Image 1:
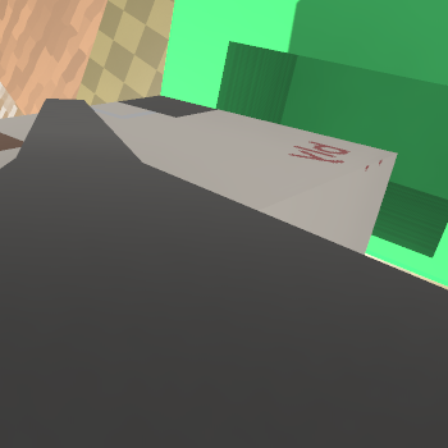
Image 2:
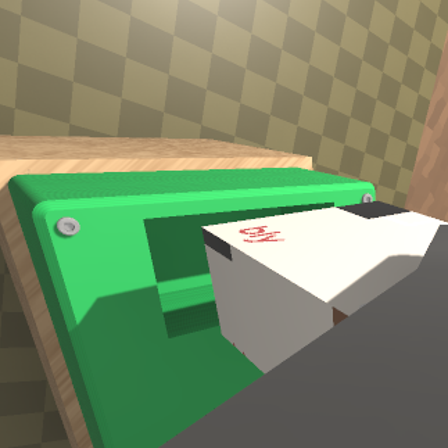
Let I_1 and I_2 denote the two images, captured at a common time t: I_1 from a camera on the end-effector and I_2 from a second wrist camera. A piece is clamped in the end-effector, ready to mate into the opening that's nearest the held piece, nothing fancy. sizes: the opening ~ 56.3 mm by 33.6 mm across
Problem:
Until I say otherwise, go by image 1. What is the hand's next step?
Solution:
Roll the piece 2° clockwise, as seen from its tail end. Move the piece 2.9 mm up in the image and 6.3 mm toward the camera. Then push it straight in.
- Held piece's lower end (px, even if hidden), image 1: [249, 185]
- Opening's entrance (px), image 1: [322, 141]
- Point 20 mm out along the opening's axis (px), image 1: [277, 158]
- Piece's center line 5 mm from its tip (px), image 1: [236, 189]
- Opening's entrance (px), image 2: [258, 264]
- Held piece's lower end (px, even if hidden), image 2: [305, 261]
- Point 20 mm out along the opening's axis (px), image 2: [291, 281]
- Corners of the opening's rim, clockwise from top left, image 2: [142, 219], [333, 201], [337, 295], [168, 338]
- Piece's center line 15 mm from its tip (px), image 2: [336, 278]
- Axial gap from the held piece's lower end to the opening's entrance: 23.1 mm
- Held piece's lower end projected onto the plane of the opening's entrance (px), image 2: [265, 243]
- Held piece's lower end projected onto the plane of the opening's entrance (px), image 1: [302, 162]
